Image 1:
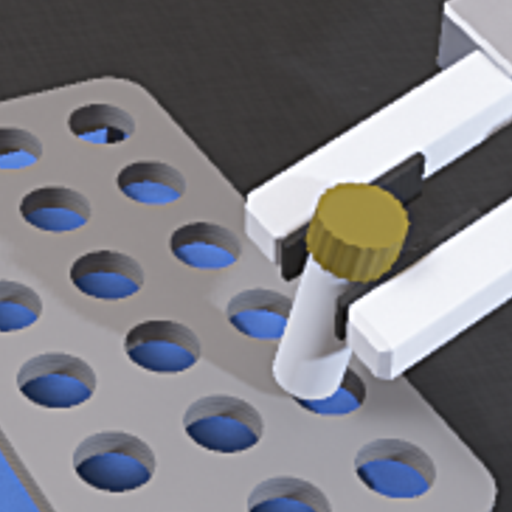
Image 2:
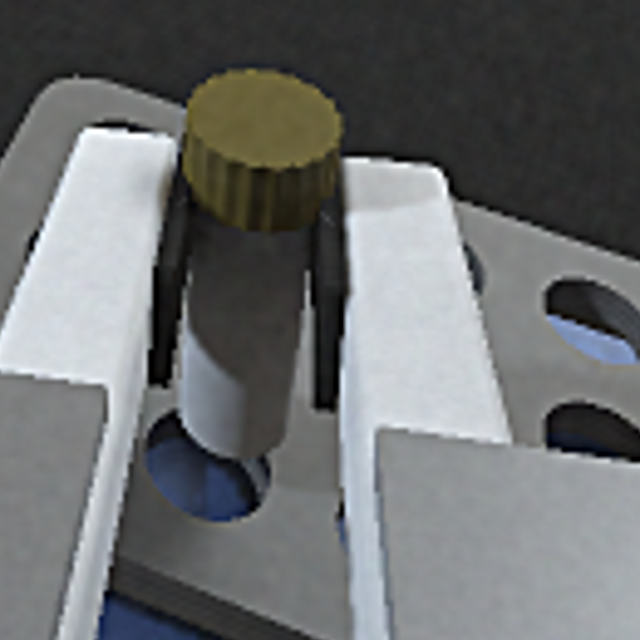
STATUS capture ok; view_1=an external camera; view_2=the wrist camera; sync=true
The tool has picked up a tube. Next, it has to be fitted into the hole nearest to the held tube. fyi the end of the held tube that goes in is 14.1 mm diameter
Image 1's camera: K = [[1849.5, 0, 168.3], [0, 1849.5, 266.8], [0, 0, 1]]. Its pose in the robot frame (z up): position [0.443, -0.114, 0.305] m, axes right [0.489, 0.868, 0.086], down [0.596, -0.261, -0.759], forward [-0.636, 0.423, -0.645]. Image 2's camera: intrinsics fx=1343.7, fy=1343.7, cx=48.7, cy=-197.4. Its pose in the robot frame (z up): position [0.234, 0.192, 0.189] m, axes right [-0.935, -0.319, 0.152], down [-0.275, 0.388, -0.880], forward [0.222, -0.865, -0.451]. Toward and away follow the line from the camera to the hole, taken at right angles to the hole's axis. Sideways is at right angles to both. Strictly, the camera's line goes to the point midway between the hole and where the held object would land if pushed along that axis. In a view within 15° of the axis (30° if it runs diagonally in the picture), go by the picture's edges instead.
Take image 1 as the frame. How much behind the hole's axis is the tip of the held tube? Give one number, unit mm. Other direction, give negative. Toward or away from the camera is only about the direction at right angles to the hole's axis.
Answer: -1.8
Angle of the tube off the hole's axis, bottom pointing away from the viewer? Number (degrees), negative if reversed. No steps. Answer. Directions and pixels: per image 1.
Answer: 6
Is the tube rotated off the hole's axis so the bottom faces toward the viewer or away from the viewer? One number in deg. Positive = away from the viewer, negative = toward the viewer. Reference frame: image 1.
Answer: 6
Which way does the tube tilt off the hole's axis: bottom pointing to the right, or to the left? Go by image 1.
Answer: left
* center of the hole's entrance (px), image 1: (326, 387)
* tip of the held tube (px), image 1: (305, 375)
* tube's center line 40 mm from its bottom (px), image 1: (352, 243)
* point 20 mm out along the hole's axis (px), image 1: (340, 316)
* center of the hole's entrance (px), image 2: (207, 461)
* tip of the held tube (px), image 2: (233, 416)
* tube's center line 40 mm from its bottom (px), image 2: (258, 172)
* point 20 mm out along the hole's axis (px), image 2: (241, 352)
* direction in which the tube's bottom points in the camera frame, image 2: [-0.01, 0.90, 0.43]
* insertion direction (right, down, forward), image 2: [-0.15, 0.88, 0.45]
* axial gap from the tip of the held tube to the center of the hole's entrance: 3.8 mm
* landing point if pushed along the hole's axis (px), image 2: (227, 436)
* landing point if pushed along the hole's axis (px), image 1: (303, 389)
